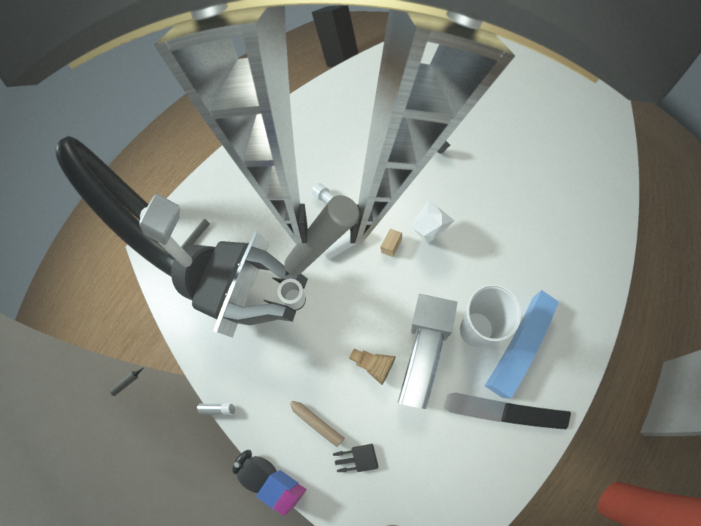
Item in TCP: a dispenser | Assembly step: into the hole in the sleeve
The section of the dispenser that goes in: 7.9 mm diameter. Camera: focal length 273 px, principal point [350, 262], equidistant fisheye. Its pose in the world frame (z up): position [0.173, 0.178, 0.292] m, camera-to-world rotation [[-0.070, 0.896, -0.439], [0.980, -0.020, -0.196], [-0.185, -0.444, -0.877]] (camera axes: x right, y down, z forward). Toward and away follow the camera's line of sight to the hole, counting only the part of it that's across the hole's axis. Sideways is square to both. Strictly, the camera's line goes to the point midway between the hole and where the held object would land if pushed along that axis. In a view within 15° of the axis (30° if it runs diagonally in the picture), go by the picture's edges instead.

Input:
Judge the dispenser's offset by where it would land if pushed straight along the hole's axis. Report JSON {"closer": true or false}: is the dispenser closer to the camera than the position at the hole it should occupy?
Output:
{"closer": false}

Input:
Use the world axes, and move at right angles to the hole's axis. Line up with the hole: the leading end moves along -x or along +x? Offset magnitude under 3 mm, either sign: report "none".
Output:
+x

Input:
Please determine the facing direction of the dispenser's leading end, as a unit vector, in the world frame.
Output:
[-0.09, -0.60, -0.80]

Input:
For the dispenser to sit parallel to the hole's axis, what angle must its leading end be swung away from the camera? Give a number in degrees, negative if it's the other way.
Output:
-13

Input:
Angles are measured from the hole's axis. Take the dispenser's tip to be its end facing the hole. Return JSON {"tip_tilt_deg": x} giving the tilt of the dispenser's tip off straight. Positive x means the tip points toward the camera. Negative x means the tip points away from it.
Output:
{"tip_tilt_deg": -13}

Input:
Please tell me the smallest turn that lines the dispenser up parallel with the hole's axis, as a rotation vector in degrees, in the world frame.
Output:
[21, -1, -2]

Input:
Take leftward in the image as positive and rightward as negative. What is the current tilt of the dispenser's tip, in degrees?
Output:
17°

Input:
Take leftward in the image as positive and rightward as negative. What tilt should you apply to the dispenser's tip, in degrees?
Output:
-17°
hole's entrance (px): [290, 291]
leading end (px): [285, 274]
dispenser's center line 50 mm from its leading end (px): [305, 252]
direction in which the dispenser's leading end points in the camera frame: [-0.43, 0.28, 0.86]
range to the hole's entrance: 22.6 cm

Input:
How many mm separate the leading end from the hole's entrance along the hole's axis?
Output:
Hard to tell from this far: probably 12 to 36 mm. A closer look would help.
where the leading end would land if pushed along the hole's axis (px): [291, 285]
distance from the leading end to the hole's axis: 4.9 mm
